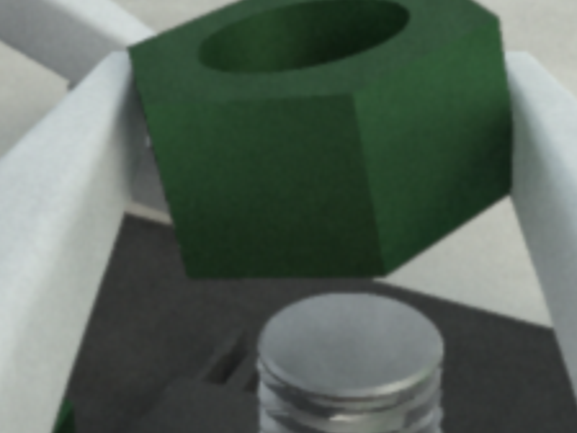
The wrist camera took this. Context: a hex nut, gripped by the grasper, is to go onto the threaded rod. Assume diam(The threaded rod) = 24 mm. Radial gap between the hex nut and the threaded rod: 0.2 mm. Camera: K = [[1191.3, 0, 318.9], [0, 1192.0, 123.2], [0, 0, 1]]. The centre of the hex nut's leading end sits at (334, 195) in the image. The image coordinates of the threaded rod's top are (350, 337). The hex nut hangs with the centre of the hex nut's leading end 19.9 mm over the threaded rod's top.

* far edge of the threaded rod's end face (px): (350, 293)
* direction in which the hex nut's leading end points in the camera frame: [0.18, 0.91, 0.37]

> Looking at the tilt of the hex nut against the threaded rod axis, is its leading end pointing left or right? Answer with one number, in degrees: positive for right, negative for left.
+10

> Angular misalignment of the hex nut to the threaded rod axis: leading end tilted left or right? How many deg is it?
right, 10°
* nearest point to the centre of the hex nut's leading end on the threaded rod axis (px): (352, 193)
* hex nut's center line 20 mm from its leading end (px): (303, 36)

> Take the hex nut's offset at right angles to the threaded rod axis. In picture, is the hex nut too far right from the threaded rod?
No

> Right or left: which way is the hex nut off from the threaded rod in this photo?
It's off to the left.
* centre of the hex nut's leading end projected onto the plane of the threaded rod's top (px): (333, 339)
